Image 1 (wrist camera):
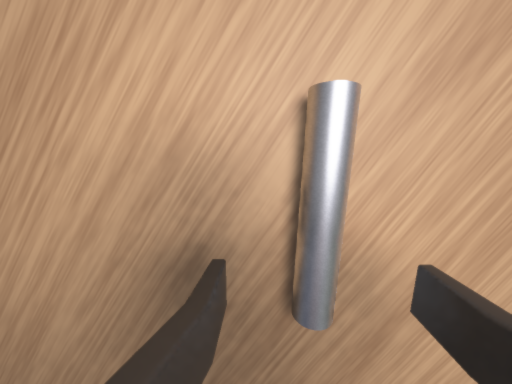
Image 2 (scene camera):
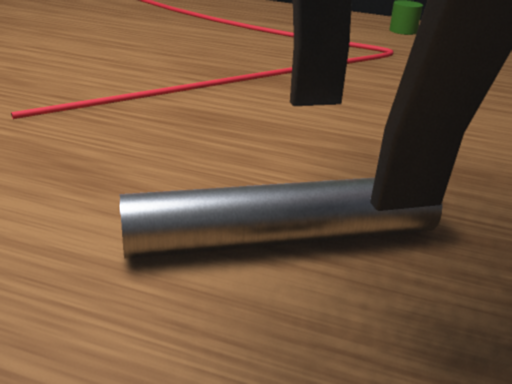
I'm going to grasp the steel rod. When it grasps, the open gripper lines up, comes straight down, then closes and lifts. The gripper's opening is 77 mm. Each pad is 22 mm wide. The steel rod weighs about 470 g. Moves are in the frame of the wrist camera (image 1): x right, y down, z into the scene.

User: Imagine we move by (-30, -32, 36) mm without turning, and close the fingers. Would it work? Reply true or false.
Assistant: false
